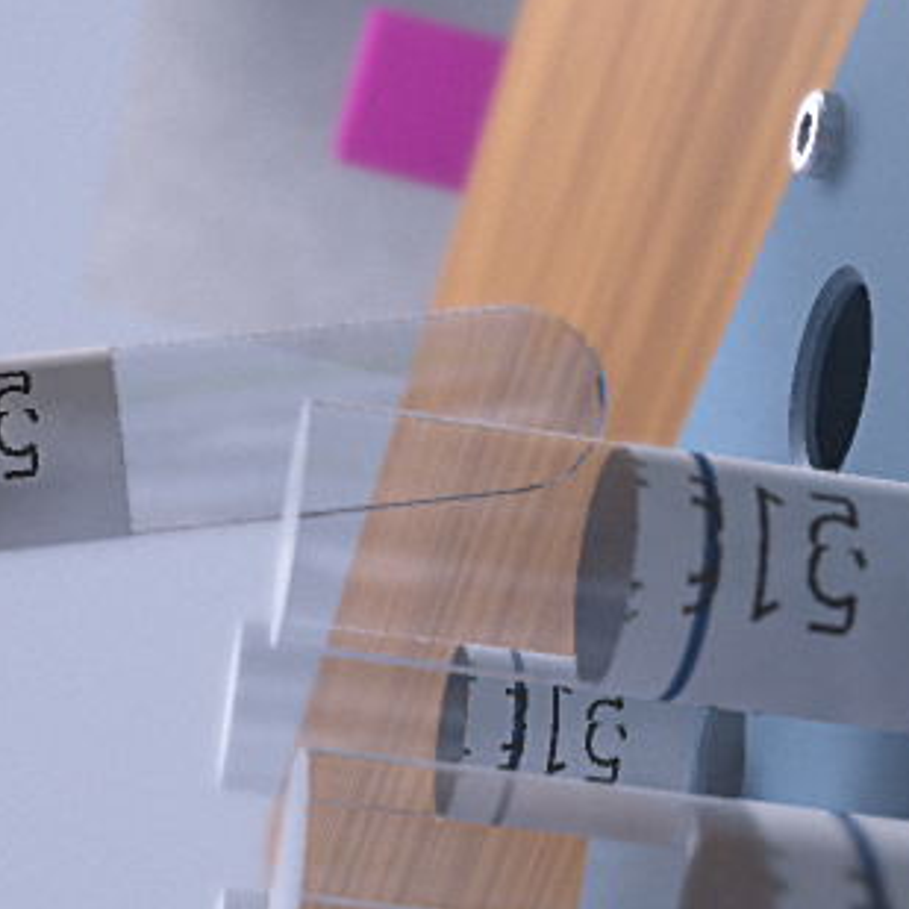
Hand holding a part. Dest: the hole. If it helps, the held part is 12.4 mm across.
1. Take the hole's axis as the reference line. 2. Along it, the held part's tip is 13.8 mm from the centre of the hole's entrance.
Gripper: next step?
Tilt the part's tail end 14° up in the image and 2° away from the camera, pivoting on its tip. Shift the part 2.8 mm up in the image and 3.3 mm toward the camera. Then push it straight in.
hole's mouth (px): (828, 379)
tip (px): (602, 389)
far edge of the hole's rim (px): (797, 376)
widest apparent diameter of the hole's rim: 202 px
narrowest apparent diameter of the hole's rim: 65 px
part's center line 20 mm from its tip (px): (300, 422)
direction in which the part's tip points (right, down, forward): [0.99, -0.11, 0.10]
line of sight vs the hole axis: 72°
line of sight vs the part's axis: 76°
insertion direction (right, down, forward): [0.99, 0.14, 0.08]
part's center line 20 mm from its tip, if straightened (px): (301, 345)
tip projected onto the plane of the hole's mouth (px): (805, 419)
